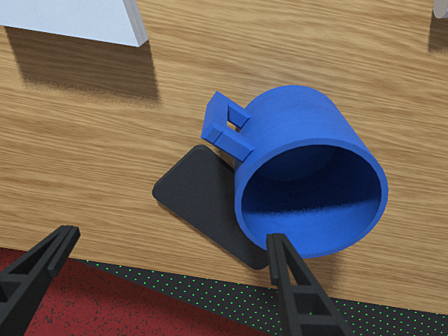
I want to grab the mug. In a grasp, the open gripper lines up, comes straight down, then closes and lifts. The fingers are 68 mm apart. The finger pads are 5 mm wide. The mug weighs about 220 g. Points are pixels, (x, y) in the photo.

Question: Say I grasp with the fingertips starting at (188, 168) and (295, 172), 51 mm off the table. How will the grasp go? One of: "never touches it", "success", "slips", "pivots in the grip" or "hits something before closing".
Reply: success
